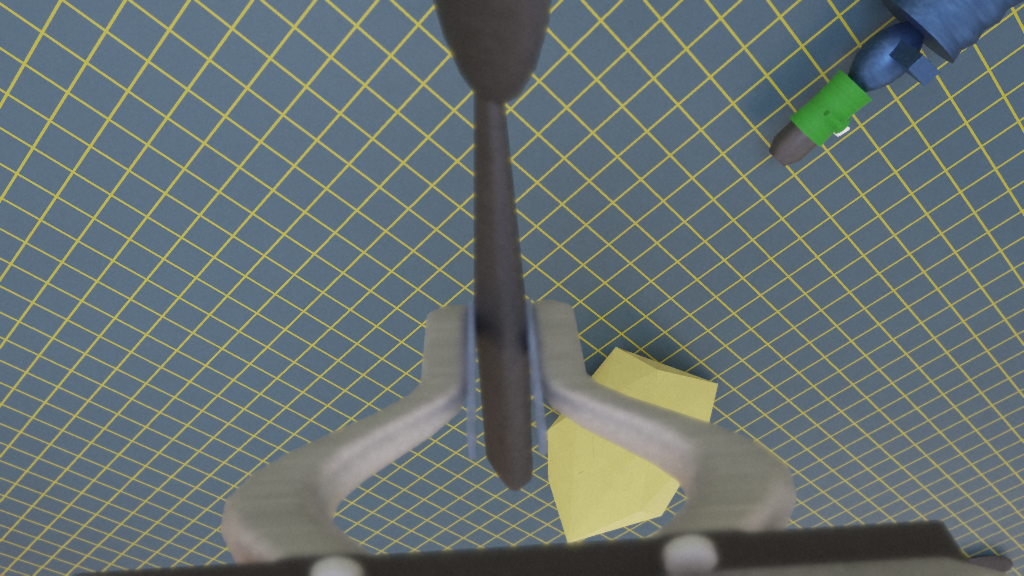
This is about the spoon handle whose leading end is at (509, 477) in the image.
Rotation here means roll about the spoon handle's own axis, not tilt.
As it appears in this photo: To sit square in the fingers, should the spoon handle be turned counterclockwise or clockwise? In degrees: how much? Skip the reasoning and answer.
Clockwise, 31°
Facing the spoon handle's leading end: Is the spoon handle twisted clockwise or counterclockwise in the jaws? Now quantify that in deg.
Clockwise, 31°
